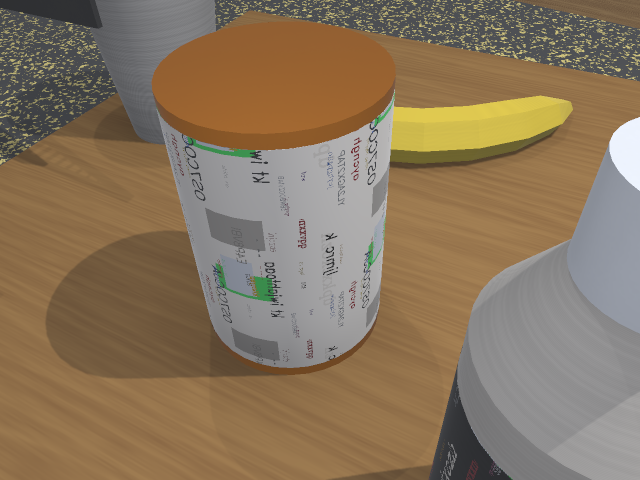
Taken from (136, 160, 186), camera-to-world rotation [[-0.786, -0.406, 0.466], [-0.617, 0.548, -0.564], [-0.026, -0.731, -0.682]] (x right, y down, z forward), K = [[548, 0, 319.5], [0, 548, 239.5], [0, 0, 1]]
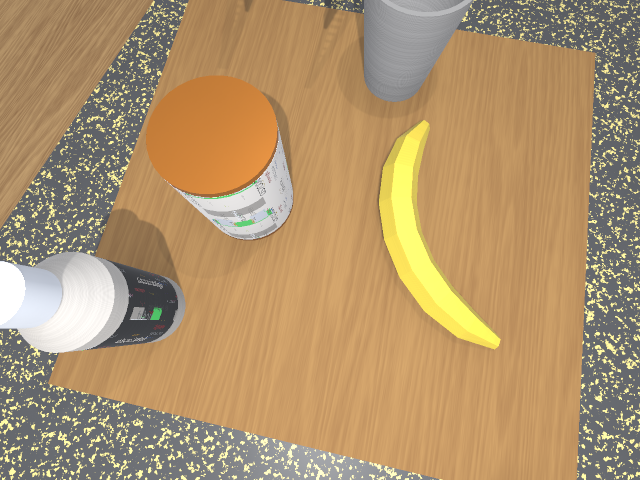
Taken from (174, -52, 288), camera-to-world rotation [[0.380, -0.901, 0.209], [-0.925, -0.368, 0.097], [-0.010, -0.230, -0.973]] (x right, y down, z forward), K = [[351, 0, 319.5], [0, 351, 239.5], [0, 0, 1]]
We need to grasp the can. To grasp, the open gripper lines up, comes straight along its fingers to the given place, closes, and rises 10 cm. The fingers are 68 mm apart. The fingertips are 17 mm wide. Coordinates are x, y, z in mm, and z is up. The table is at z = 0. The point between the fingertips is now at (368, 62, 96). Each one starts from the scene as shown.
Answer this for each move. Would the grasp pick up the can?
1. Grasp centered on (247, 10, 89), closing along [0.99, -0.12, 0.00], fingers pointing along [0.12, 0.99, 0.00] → No
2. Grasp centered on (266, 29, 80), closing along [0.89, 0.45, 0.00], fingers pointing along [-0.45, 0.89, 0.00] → No
